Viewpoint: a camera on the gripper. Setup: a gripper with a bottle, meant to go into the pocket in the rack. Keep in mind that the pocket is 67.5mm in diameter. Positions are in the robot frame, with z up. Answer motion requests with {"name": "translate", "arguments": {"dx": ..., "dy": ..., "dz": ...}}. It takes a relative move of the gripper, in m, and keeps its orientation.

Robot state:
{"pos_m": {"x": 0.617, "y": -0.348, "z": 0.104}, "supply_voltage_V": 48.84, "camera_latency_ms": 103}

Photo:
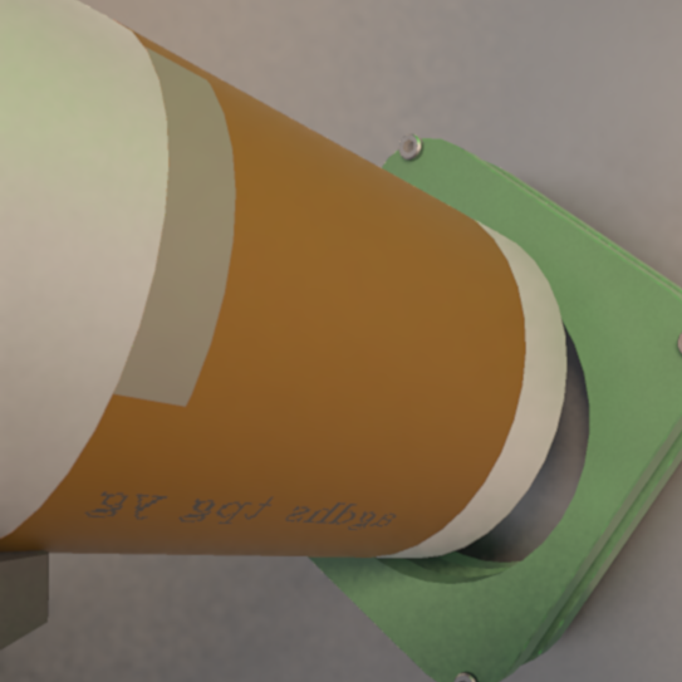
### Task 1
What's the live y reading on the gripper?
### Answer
-0.348 m
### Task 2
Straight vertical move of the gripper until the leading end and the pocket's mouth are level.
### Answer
{"name": "translate", "arguments": {"dx": 0.000, "dy": 0.000, "dz": -0.007}}
